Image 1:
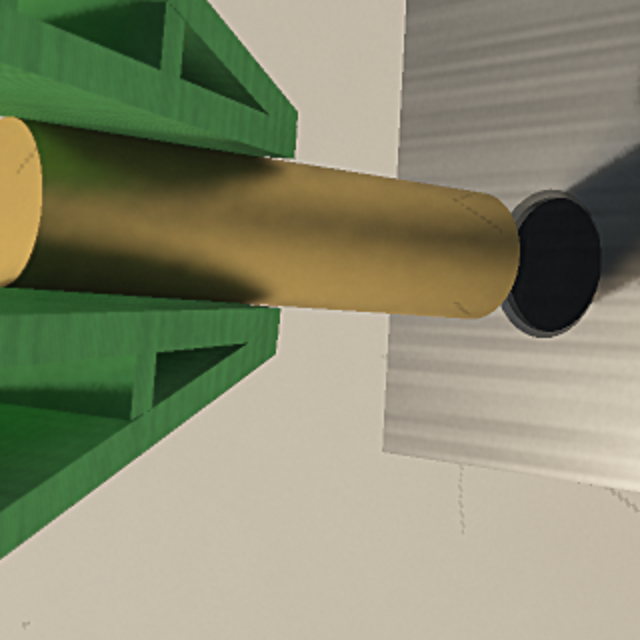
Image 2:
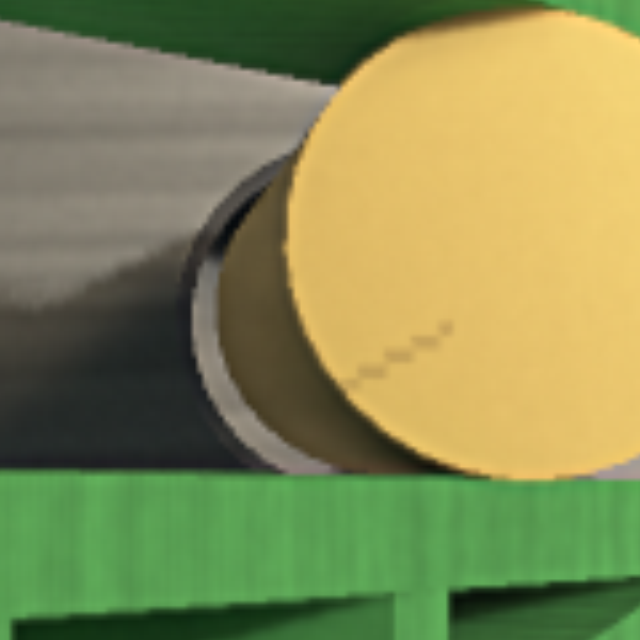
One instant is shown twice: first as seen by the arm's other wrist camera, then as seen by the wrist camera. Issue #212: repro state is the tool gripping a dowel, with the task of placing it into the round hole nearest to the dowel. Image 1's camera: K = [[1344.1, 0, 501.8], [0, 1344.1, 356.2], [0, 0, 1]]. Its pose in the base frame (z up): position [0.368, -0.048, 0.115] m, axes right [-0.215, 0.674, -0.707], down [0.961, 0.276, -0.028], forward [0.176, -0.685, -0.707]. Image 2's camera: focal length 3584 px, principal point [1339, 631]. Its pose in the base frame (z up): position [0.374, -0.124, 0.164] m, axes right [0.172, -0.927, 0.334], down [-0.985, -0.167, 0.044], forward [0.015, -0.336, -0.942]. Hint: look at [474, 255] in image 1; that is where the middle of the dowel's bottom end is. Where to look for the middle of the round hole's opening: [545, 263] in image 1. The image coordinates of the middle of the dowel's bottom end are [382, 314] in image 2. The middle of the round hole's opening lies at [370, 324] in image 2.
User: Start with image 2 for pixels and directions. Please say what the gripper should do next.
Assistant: It's lined up and straight, so guide it straight in.
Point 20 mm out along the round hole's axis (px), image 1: [381, 245]
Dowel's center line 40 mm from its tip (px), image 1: [46, 207]
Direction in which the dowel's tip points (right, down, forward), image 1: [0.71, 0.03, 0.71]
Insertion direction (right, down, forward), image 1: [0.71, 0.03, 0.71]
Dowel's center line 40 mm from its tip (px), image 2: [516, 251]
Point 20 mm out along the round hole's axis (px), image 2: [419, 302]
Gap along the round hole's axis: 9.6 mm
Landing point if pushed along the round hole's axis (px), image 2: [361, 324]
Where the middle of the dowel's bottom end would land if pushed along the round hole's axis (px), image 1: [548, 264]
